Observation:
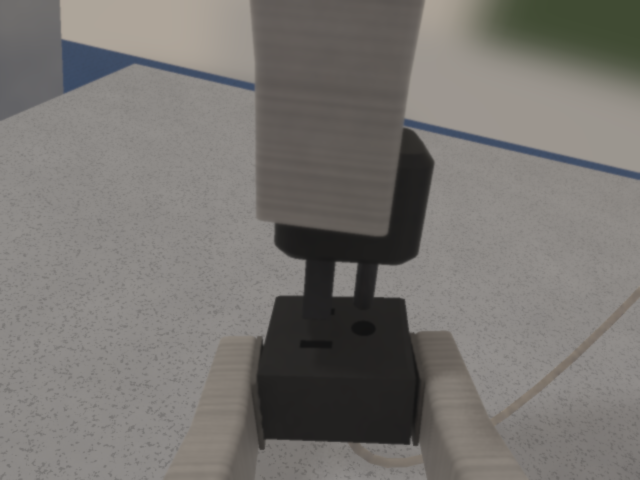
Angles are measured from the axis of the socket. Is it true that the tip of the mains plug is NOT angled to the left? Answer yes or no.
no

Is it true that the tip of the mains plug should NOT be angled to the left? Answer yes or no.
yes

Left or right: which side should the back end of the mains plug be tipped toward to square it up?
Left

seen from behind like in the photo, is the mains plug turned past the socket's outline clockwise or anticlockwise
anticlockwise

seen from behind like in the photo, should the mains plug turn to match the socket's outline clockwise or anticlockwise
clockwise
